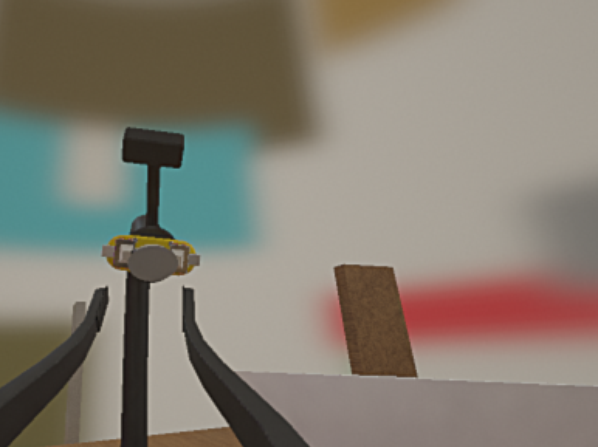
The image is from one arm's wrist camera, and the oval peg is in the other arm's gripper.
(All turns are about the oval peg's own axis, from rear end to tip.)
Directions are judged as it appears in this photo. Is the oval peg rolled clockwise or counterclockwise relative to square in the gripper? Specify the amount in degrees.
6° counterclockwise

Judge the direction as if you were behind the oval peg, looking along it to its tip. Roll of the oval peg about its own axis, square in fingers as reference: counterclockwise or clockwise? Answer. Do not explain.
clockwise

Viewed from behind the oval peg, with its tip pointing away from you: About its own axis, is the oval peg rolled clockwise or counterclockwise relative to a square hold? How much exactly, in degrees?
6° clockwise
